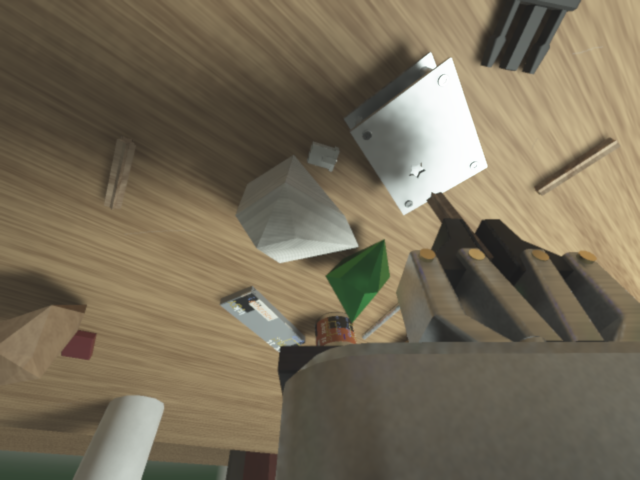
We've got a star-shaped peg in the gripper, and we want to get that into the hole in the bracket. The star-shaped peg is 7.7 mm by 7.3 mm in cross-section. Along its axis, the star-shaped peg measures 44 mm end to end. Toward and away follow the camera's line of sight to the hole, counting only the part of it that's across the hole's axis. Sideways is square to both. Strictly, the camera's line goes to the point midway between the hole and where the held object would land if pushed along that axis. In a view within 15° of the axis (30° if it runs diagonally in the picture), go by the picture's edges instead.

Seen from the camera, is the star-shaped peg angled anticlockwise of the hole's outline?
No
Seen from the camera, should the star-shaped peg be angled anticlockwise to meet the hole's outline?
Yes
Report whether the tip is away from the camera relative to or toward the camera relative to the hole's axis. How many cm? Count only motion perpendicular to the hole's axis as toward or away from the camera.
away, 0.64 cm
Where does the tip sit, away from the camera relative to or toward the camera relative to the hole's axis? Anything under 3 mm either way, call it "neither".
away
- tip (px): (433, 197)
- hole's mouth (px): (417, 170)
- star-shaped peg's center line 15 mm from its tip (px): (447, 215)
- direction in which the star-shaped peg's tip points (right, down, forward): [-0.09, -0.65, 0.75]
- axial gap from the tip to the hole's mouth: 1.69 cm
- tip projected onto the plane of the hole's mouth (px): (421, 180)
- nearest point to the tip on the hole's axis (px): (429, 186)
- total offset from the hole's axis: 0.65 cm
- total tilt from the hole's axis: 1.3°
